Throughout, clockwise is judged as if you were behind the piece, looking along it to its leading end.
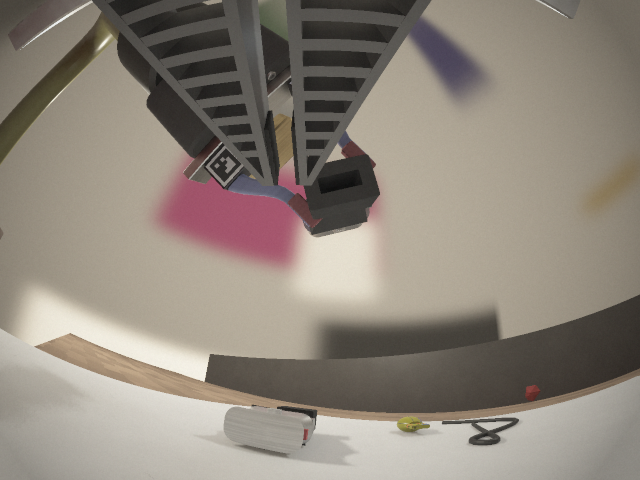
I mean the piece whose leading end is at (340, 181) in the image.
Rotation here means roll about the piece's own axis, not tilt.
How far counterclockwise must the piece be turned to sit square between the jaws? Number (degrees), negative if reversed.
-30.7
